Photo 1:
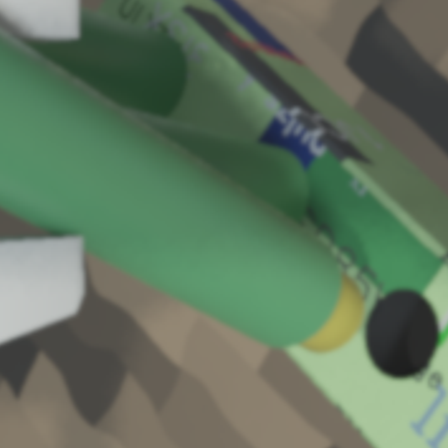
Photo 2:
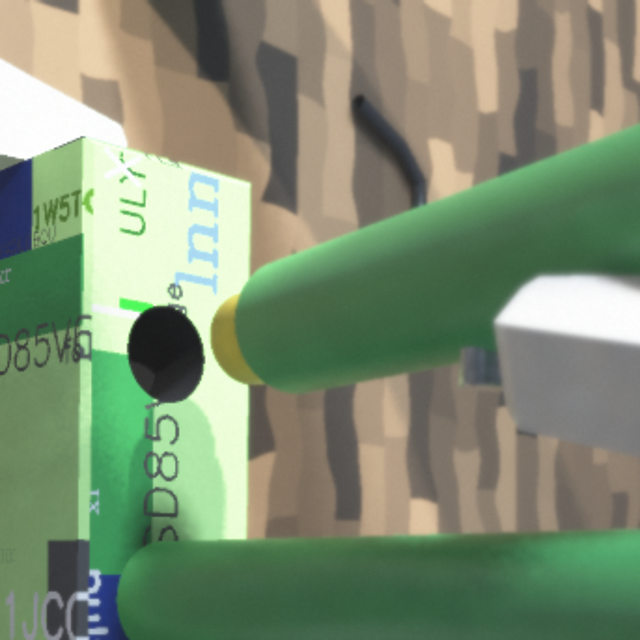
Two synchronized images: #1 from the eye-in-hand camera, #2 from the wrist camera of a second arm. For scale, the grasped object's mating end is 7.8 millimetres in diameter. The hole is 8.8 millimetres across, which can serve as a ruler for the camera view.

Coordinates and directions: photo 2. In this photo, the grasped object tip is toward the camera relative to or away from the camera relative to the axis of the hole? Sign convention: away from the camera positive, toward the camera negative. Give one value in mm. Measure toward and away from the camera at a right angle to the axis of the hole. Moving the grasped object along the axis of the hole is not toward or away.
-1.0
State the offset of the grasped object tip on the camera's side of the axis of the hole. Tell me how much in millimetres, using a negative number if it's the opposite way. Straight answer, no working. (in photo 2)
1.0
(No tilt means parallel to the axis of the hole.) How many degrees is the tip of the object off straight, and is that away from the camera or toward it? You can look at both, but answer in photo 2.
13°, away from the camera
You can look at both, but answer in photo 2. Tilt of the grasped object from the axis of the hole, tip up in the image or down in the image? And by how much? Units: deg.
down, 2°
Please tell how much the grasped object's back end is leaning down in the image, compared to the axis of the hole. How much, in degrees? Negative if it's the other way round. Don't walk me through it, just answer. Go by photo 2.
-2
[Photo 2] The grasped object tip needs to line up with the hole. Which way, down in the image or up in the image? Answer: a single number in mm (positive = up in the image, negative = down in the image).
0.1
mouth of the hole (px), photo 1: (401,333)
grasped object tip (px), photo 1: (328,313)
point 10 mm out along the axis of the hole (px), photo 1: (341,325)
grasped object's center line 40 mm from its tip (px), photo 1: (75,164)
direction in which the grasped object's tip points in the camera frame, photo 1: [0.46, 0.38, 0.80]
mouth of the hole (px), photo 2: (167,354)
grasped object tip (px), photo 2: (249,339)
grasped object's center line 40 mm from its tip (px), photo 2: (570,249)
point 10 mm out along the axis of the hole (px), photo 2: (237,340)
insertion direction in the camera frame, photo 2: [-0.69, 0.01, 0.72]
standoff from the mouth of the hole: 12.5 mm
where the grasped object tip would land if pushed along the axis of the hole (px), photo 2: (159,357)
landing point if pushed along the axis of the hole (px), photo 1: (404,324)
